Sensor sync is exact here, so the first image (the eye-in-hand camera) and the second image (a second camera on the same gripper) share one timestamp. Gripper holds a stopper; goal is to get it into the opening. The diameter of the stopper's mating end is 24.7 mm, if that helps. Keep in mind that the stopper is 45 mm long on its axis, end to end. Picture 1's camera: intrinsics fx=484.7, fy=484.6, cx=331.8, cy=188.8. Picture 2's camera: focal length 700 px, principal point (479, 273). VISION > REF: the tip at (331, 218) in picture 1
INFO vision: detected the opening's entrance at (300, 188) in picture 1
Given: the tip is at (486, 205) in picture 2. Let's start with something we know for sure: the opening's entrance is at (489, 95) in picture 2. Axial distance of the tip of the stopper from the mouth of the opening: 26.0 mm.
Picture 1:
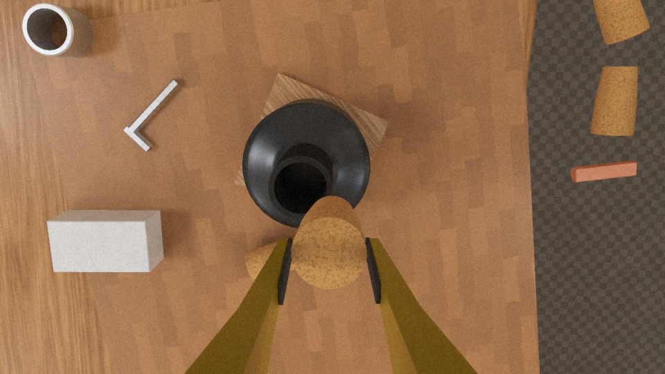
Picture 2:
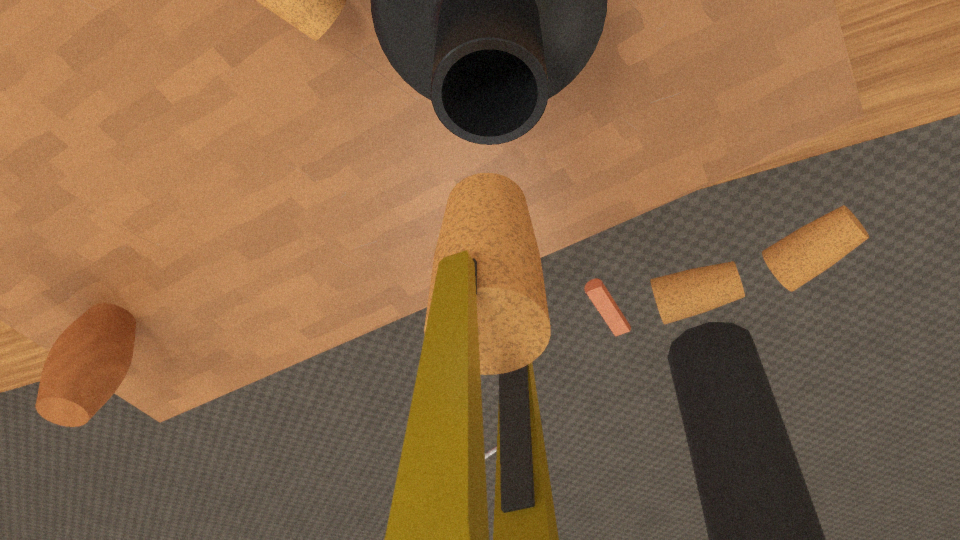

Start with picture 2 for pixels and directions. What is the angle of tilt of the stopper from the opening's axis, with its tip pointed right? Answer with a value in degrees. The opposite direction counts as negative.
0
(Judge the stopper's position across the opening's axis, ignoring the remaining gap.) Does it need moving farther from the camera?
No.
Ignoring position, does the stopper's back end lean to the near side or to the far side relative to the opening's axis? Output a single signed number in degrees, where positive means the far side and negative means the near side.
-1
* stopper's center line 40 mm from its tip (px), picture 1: (329, 249)
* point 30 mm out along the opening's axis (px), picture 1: (295, 204)
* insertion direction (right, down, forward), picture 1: [0.00, -0.23, 0.97]
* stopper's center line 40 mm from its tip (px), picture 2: (487, 317)
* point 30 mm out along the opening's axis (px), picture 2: (490, 158)
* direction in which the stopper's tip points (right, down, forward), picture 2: [0.00, -0.67, 0.75]
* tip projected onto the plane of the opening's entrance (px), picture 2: (486, 149)
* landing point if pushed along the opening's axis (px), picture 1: (332, 203)
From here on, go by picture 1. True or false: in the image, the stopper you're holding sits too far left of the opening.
False
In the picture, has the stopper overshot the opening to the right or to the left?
It has overshot to the right.
